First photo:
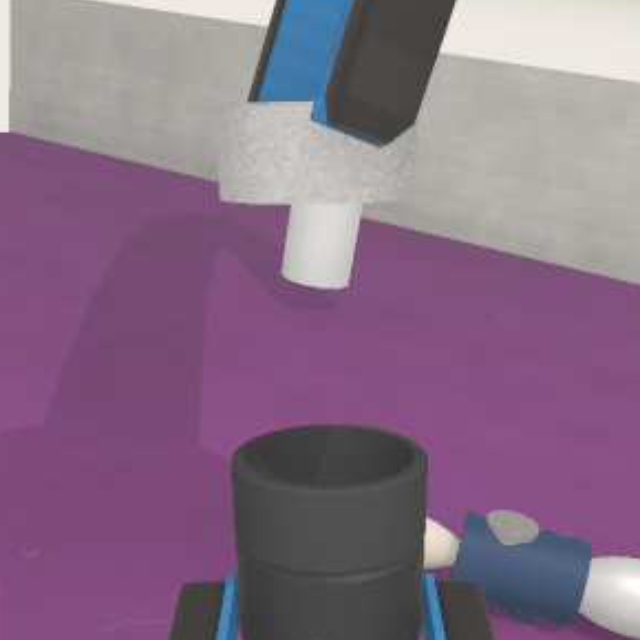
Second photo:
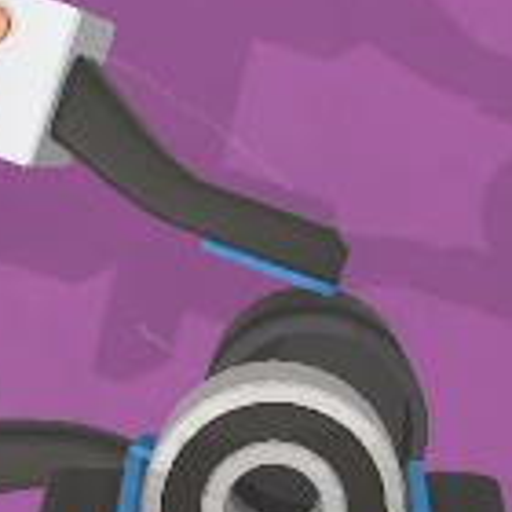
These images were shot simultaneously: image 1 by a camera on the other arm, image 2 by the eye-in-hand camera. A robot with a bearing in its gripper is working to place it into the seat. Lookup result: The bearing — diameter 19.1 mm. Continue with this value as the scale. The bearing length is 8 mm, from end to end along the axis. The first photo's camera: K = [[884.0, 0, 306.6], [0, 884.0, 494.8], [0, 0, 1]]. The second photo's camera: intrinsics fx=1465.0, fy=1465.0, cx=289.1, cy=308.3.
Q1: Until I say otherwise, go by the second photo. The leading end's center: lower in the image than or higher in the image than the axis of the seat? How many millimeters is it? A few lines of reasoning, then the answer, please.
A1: Leading end at (274, 482), seat at (311, 430)
Gap along the axis ≈ 28.3 mm
Pushed straight in, it lands at (276, 407)
Its miss has a component of 23.3 px toward the top of the picture
Scale that way ≈ 10.16 px/mm
Offset = 23.3 / 10.16 = 2.3 mm
=> 2.3 mm higher
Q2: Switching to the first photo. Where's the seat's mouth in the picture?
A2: (329, 454)
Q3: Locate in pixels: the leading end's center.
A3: (317, 197)
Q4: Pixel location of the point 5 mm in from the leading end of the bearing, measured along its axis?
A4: (316, 142)
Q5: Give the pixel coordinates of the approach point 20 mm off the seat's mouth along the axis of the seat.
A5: (328, 276)
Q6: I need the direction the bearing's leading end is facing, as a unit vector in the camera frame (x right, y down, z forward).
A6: [0.02, 0.92, 0.38]
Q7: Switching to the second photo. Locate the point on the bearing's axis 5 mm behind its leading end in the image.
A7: (273, 500)
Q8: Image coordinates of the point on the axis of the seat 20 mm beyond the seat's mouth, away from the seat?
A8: (316, 483)
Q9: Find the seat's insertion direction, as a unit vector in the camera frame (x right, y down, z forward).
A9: [0.00, -0.14, 0.99]
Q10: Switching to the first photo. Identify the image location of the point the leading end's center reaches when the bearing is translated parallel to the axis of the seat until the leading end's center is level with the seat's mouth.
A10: (320, 466)
